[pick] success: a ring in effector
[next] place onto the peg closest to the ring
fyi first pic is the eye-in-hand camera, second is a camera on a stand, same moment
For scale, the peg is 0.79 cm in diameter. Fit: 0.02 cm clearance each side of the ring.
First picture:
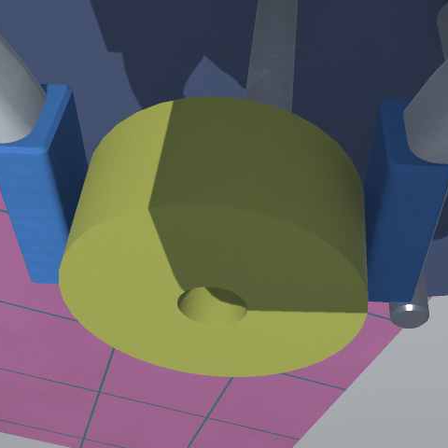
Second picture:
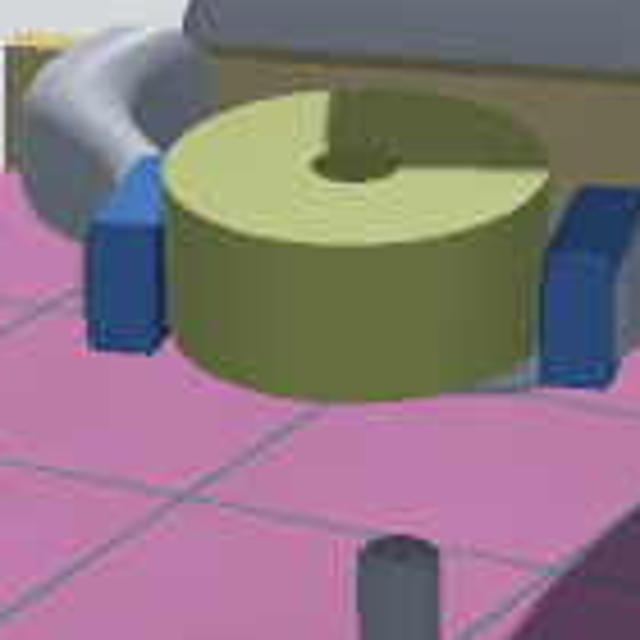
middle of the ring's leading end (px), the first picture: (224,204)
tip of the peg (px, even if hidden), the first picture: (264,137)
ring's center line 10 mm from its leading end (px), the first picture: (217,265)
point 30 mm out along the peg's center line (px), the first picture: (251,283)
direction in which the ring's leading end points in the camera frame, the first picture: [0.08, -0.82, 0.57]
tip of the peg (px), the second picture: (398,547)
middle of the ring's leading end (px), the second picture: (360,321)
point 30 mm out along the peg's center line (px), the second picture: (394,245)
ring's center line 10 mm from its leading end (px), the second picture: (357,224)
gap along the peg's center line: 20.6 mm
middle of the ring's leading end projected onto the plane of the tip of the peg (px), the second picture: (363,526)
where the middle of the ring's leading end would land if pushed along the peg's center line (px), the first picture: (238,111)
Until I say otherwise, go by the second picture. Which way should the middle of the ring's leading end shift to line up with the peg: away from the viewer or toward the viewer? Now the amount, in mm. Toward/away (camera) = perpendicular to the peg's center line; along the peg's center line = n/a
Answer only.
5.4 mm toward
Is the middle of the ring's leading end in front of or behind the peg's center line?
behind
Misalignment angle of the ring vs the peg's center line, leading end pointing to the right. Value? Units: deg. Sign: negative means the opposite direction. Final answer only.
1
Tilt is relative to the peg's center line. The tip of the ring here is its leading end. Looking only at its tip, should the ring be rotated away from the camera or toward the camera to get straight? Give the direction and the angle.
Toward the camera, 5°
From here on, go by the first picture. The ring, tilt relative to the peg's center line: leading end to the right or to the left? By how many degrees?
1° left
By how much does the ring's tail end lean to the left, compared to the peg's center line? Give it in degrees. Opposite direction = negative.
-1
